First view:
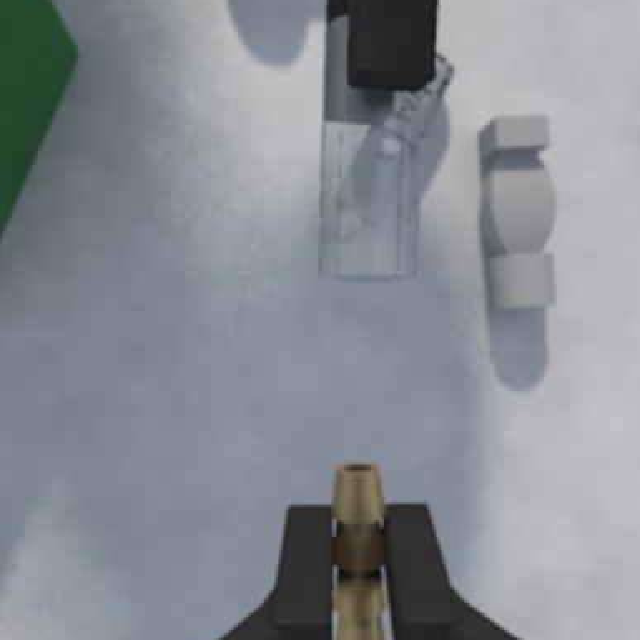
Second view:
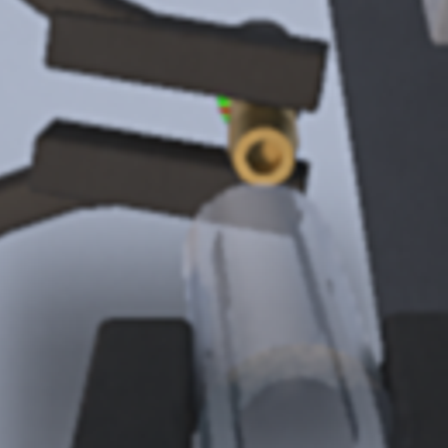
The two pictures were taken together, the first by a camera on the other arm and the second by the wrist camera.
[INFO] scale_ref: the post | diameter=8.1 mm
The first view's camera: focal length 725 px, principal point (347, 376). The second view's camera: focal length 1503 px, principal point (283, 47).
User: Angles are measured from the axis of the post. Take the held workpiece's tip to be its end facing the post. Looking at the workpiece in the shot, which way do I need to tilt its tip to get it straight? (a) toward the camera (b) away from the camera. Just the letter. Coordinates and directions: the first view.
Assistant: b
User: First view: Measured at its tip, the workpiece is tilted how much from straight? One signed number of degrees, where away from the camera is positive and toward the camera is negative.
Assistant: -4.4°
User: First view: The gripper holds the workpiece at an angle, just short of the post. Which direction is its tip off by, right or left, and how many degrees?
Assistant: Left, 2.5 degrees
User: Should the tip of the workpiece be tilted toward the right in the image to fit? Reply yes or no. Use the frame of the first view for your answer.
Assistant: yes
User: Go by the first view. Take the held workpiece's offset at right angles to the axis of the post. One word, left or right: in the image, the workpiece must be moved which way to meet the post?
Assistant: left
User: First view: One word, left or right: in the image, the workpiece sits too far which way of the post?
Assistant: right
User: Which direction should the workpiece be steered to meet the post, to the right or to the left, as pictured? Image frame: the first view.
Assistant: It should be steered to the left.
